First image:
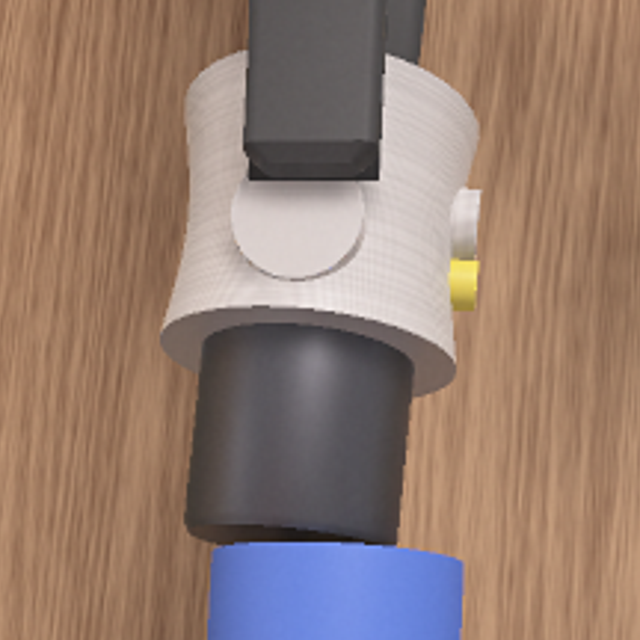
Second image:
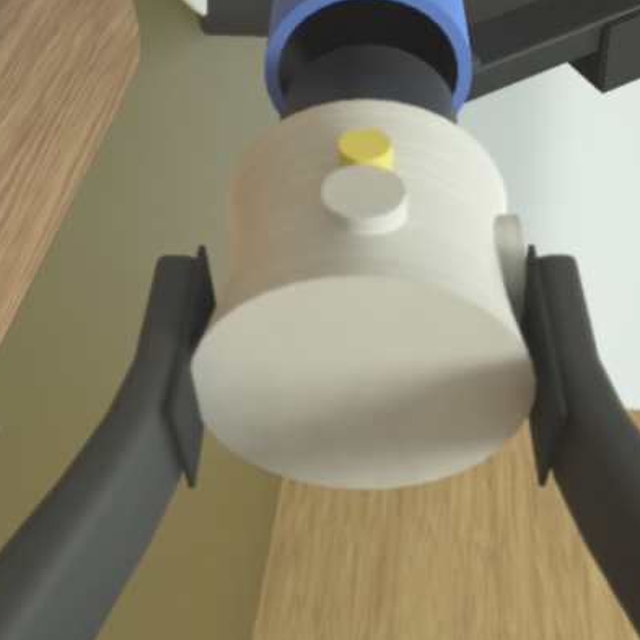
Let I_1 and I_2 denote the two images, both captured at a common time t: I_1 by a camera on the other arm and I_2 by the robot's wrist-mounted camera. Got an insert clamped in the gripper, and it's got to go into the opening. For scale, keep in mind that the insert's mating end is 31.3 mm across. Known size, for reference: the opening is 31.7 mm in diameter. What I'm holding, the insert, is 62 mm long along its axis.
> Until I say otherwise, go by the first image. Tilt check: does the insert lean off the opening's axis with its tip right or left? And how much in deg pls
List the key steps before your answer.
Tip at (289, 543)
50 mm back along its center line: (323, 208)
If it were straight, that would be at (306, 205)
The difference has a component of 17.0 px right
At about 6.79 px/mm, that's 17.0 / 6.79 = 2.5 mm
Its rear end leans asin(2.5 / 50) = 3° that way, so its tip points left
Final answer: Left, 3°
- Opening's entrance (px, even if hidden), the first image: (337, 559)
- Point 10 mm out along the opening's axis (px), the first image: (341, 491)
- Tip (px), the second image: (368, 116)
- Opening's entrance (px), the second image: (368, 77)
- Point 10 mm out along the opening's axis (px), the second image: (368, 111)
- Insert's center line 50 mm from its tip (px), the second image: (364, 326)
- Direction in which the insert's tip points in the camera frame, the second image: [0.01, -0.67, 0.74]
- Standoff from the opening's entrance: 2.1 mm
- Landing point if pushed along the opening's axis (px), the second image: (368, 109)
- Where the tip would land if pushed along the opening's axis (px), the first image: (289, 557)
